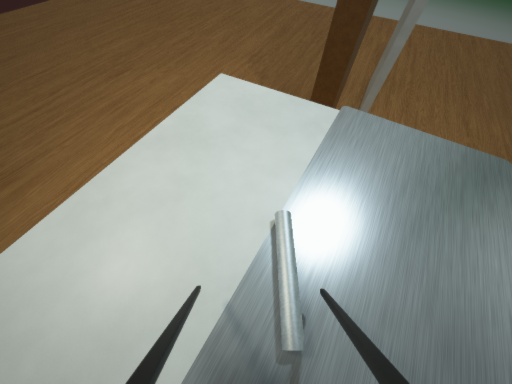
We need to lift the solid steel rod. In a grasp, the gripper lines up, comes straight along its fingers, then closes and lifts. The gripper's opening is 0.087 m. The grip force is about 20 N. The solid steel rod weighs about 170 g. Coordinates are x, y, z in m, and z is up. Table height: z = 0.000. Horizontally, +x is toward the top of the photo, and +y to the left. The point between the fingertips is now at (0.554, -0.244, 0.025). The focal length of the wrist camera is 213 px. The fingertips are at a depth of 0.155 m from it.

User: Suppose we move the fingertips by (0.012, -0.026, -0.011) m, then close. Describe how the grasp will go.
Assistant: It slips out of the fingers as they lift.

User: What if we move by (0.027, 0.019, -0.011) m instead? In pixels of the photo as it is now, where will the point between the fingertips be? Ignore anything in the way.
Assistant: (237, 257)

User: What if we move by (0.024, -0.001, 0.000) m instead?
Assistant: (261, 256)

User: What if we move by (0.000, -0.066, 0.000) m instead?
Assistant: (350, 290)

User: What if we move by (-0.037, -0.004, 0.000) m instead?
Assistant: (267, 352)

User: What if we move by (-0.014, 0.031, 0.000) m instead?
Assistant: (216, 310)
